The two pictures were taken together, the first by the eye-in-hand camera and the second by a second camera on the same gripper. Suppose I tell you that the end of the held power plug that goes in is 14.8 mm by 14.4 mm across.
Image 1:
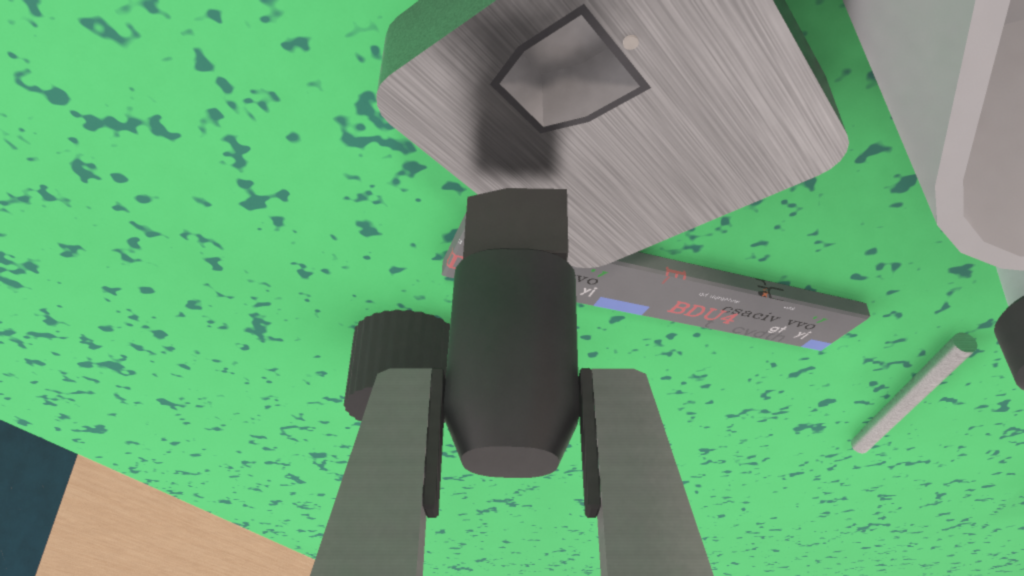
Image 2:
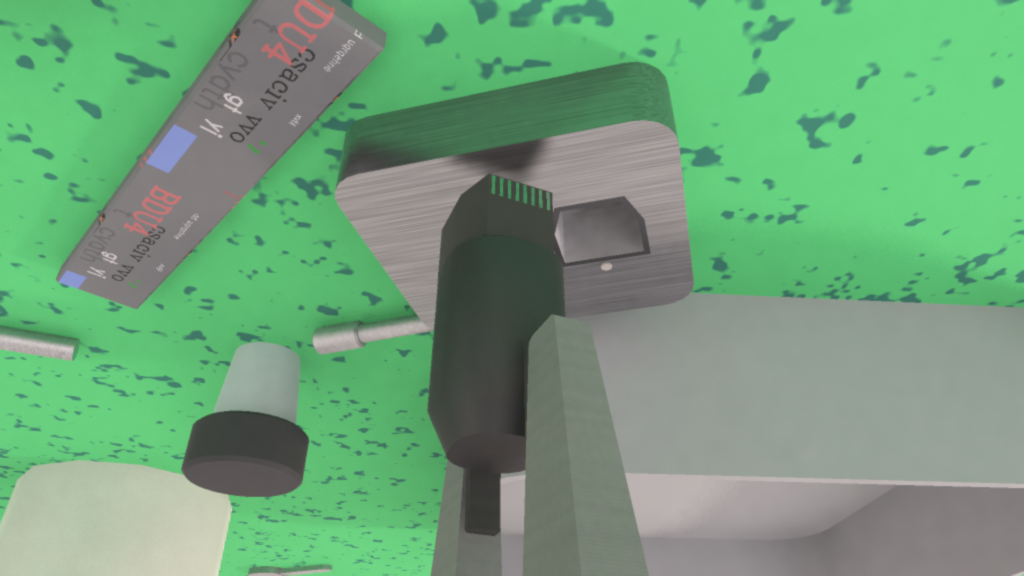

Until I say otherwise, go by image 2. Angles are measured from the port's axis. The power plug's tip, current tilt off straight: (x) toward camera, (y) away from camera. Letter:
y

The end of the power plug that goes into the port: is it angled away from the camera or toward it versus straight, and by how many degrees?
Away from the camera, 2°

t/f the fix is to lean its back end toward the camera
false

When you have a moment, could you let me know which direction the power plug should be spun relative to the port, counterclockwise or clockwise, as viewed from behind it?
Counterclockwise

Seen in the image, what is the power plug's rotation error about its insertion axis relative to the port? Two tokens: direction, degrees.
clockwise 38

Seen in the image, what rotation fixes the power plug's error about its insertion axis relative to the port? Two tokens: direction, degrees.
anticlockwise 38

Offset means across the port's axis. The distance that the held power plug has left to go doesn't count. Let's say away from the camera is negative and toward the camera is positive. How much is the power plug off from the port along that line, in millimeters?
+15.5 mm

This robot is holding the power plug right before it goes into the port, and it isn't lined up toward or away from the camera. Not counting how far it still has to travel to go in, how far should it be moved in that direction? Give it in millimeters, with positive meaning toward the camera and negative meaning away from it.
-15.5 mm

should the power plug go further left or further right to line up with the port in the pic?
further right

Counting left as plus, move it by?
-15.5 mm

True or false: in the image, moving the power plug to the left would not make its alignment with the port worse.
False
